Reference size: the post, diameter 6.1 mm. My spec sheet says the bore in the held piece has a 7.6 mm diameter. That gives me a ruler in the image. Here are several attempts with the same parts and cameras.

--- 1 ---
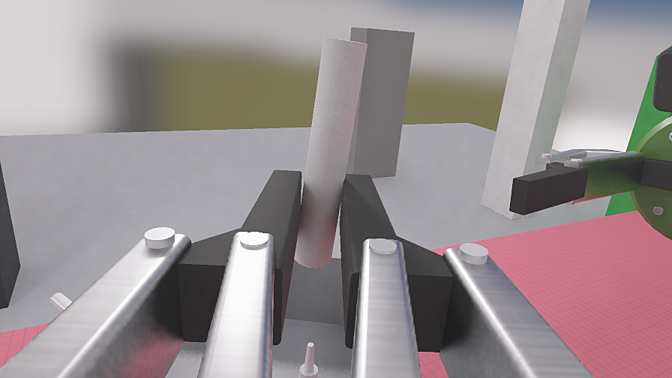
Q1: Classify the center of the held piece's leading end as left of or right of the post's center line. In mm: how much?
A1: 1.3 mm left
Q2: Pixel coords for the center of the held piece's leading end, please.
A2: x=312, y=259
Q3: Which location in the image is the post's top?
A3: x=310, y=344

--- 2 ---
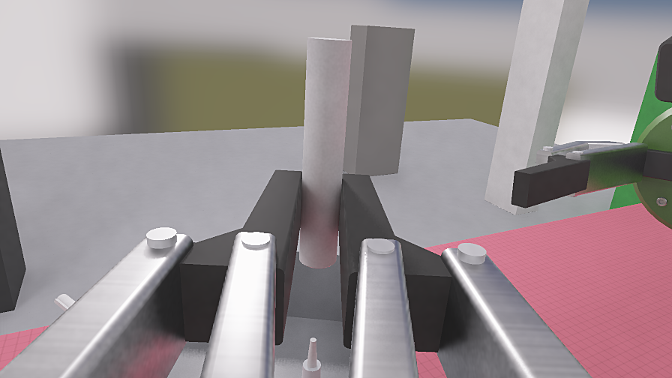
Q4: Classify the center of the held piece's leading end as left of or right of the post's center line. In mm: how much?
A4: 0.0 mm
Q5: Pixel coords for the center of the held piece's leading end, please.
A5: x=317, y=259
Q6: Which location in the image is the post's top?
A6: x=313, y=339

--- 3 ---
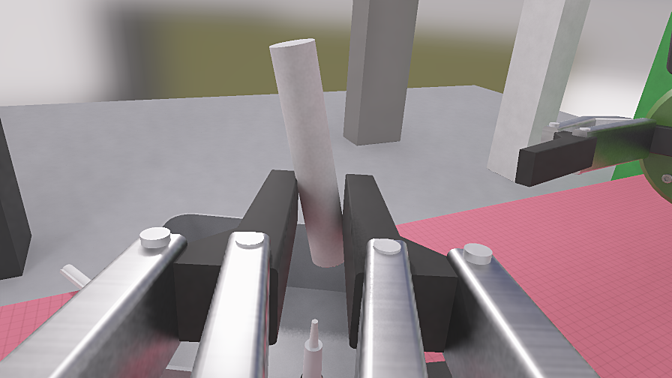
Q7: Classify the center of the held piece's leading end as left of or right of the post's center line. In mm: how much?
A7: 3.3 mm right
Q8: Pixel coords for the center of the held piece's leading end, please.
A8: x=330, y=257
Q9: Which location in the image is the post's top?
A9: x=314, y=321

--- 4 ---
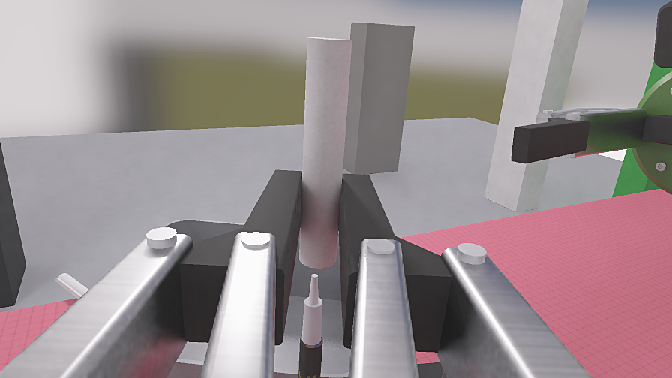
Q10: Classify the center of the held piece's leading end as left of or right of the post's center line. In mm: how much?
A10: 0.6 mm right
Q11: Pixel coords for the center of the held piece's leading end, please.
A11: x=317, y=259
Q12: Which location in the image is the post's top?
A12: x=314, y=275

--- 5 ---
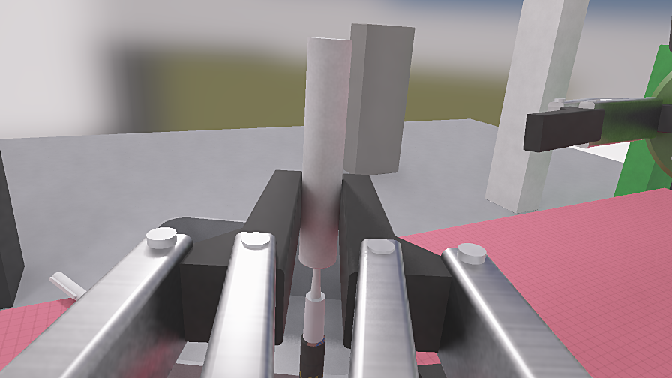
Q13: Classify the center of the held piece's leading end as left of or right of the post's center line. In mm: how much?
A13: 0.0 mm
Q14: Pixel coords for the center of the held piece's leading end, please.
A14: x=317, y=259
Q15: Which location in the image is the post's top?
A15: x=317, y=267

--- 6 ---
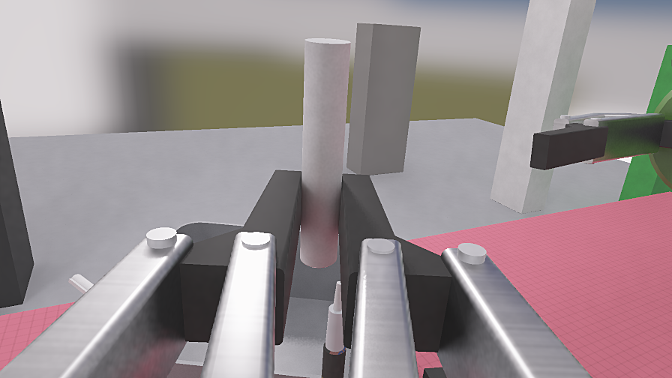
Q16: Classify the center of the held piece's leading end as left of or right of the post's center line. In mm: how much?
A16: 6.6 mm left
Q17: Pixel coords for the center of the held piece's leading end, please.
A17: x=318, y=257
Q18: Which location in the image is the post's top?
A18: x=339, y=282

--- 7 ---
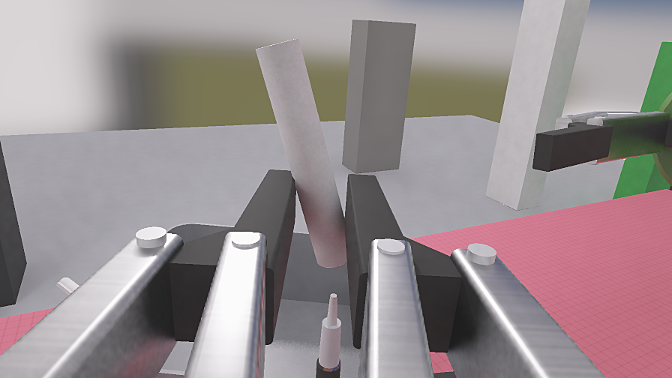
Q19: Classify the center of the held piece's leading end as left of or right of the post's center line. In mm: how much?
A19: 0.3 mm left
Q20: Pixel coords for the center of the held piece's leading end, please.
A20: x=335, y=257
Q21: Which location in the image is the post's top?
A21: x=333, y=295

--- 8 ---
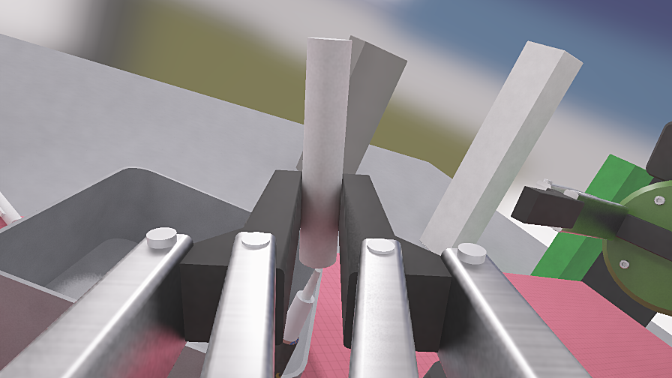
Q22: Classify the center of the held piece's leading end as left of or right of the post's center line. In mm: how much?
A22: 1.4 mm left
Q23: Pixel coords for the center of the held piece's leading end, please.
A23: x=317, y=259
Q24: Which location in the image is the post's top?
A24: x=318, y=270
